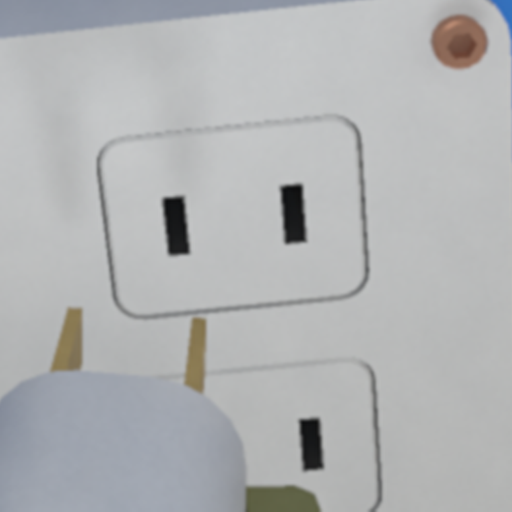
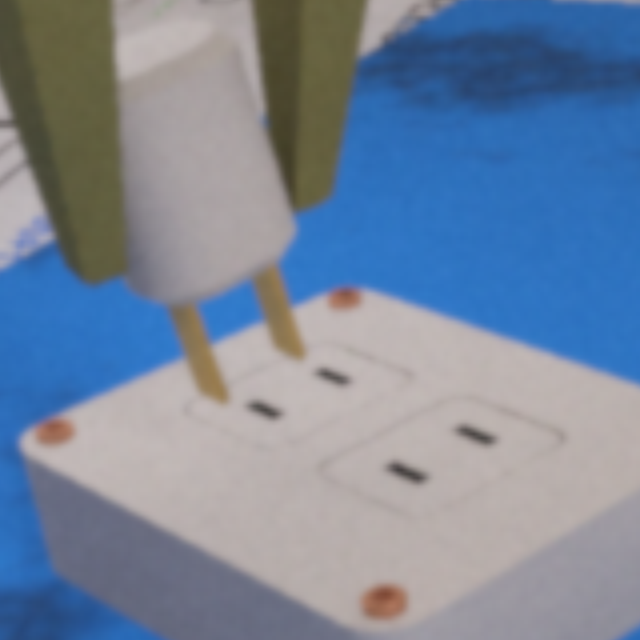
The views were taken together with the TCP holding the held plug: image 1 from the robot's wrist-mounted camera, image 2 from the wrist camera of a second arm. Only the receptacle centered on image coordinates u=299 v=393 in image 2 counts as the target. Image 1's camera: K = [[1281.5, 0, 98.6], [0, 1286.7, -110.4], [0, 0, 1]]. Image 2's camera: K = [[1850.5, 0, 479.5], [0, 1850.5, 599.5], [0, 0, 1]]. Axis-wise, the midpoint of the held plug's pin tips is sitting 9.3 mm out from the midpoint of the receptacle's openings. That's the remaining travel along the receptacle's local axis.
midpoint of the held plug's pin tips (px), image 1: (137,337)
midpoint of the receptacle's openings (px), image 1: (234,220)
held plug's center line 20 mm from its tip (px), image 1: (112,473)
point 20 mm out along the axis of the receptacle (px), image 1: (257,337)
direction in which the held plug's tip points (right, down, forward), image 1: [0.14, -0.26, 0.96]
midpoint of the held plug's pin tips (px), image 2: (253,376)
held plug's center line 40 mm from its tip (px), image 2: (156,98)
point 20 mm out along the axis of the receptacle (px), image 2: (278,263)
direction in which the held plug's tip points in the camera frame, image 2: [0.23, 0.78, 0.58]
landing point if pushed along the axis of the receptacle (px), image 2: (264,437)
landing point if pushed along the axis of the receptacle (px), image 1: (134,283)
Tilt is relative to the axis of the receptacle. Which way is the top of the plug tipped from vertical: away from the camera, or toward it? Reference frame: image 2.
toward
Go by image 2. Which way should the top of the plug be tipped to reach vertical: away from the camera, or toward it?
away
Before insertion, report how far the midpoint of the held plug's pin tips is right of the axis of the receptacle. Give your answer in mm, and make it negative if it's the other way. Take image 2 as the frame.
-5.8
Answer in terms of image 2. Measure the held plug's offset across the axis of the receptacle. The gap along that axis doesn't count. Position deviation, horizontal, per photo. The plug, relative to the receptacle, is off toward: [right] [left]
Left
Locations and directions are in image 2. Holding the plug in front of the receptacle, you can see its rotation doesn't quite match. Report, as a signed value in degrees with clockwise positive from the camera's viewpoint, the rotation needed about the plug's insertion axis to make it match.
-6 degrees
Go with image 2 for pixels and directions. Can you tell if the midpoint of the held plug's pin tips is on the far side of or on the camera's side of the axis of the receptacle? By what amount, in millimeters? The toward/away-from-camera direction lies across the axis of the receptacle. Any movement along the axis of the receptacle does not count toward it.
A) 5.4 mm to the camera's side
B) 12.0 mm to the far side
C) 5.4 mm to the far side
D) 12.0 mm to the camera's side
D
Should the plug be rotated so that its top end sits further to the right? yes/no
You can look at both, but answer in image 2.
yes
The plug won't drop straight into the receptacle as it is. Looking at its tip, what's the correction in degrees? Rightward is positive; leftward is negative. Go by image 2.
-8°
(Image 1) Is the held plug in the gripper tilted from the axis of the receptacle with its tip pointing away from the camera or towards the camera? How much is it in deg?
away, 3 deg
